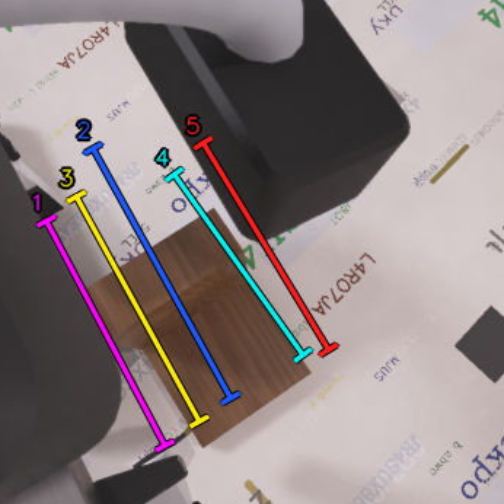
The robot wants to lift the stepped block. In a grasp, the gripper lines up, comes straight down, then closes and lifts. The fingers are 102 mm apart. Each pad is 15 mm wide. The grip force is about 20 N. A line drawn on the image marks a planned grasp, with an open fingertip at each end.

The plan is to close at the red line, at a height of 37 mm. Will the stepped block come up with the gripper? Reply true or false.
false
